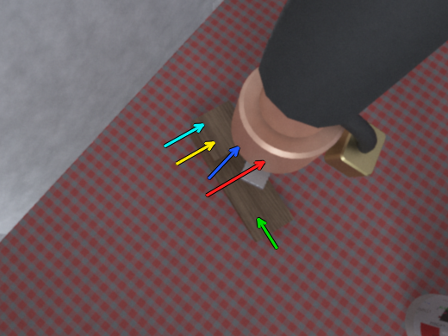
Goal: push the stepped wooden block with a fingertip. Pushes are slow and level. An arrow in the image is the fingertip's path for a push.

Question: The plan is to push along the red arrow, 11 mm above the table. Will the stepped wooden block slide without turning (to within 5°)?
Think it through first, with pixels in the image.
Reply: The push goes from (207, 195) to (263, 162).
In the image, it goes mostly right.
The center of mass is at (230, 156).
The push's line passes below the center of mass.
Pushing right, below the center of mass, turns it counterclockwise.
Answer: No
